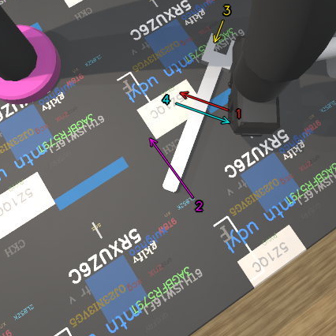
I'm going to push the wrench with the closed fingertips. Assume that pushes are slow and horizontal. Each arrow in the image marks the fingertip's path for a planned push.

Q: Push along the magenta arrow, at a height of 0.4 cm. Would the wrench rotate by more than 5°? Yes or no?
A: Yes

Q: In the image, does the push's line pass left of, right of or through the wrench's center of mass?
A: Left of it

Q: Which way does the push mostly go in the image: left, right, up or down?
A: up
